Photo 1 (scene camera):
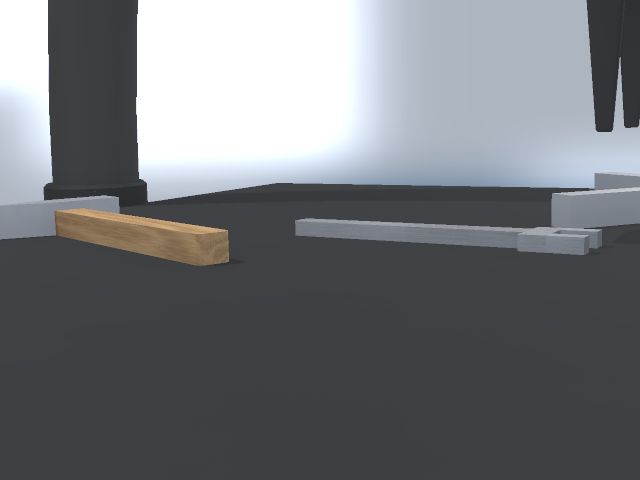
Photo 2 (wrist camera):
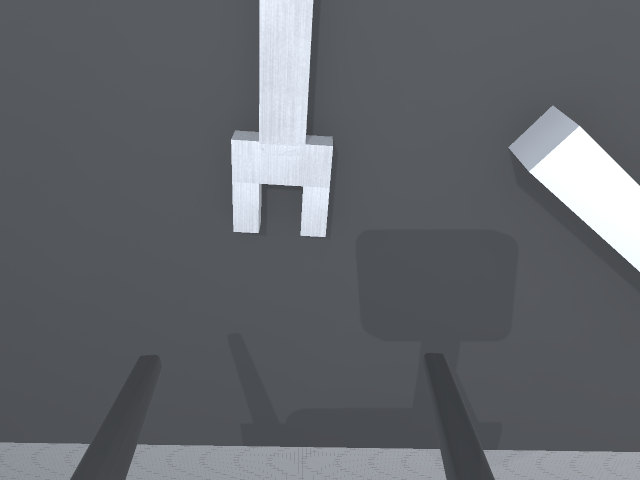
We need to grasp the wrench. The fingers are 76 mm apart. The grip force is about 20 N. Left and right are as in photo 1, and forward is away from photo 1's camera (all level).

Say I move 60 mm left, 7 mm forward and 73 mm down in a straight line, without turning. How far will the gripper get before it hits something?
About 83 mm
